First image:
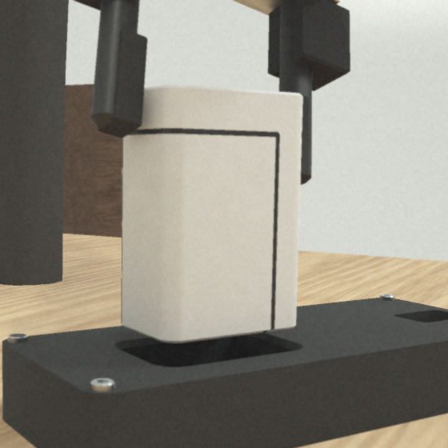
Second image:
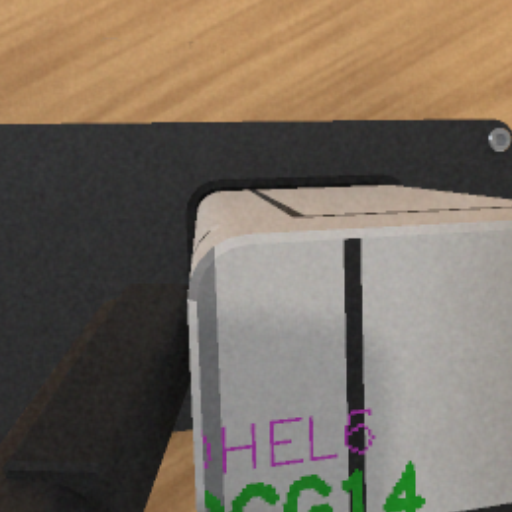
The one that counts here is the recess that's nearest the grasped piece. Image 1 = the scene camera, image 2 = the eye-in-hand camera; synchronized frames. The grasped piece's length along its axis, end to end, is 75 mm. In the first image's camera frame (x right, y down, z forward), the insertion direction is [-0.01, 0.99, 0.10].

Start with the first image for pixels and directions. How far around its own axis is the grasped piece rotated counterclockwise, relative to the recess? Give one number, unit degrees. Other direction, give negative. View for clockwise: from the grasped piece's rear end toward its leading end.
0.0
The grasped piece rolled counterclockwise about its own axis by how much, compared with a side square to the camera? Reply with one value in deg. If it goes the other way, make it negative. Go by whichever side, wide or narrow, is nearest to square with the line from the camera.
34.2
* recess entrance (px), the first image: [208, 345]
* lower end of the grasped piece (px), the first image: [208, 326]
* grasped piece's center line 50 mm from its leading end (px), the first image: [211, 171]
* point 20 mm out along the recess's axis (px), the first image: [209, 284]
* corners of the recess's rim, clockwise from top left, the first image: [112, 343], [241, 327], [304, 347], [167, 367]
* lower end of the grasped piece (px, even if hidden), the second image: [310, 259]
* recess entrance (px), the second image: [304, 254]
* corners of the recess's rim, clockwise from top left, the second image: [193, 188], [404, 181], [406, 314], [199, 333]
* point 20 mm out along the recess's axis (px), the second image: [322, 270]
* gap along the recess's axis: 6.4 mm
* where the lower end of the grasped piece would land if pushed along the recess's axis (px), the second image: [305, 254]
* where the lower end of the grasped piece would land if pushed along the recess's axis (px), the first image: [208, 345]
